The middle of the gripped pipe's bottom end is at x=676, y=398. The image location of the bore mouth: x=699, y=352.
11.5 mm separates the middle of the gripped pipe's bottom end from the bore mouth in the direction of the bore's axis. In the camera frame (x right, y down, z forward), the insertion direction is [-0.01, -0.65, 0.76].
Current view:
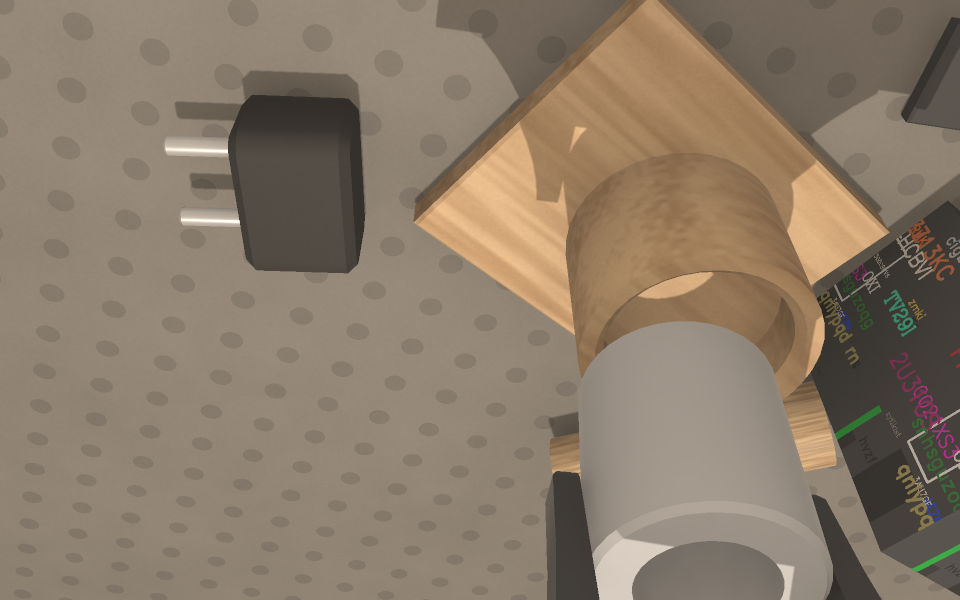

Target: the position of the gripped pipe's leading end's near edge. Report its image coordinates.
x=657, y=324

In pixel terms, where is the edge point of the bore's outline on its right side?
x=797, y=330

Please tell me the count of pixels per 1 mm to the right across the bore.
4.8

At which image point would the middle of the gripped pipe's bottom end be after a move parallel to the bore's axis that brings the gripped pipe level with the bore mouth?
x=667, y=359

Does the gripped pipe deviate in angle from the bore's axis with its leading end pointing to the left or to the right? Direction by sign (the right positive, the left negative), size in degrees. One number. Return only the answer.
2

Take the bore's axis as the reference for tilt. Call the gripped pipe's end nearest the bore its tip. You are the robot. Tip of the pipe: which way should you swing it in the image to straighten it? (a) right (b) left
b

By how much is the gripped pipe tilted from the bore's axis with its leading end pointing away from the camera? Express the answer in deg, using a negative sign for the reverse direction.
6
